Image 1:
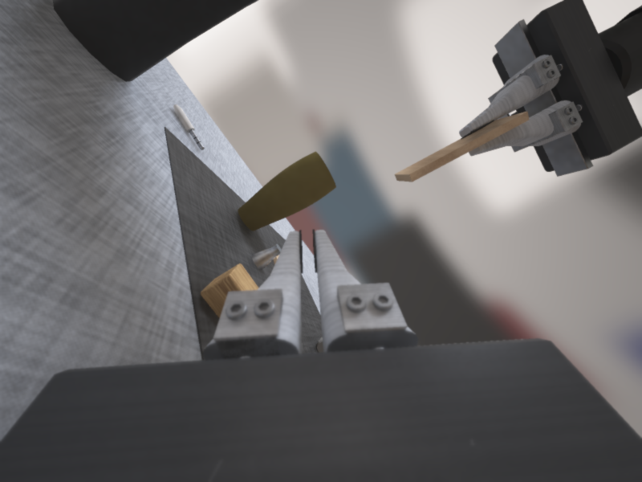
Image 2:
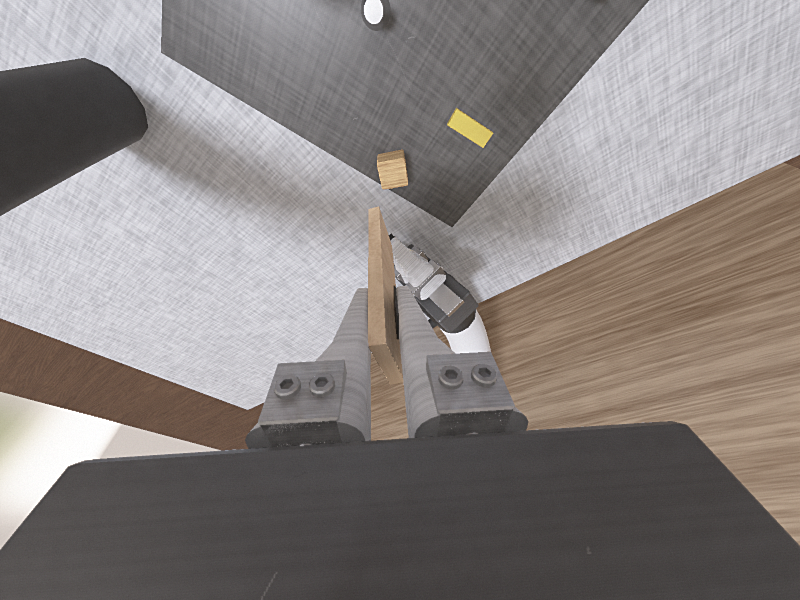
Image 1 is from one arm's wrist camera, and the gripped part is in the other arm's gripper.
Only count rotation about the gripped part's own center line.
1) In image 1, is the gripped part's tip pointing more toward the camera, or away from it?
Toward
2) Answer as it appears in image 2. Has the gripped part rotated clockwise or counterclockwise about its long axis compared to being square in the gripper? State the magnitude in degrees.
15 degrees counterclockwise
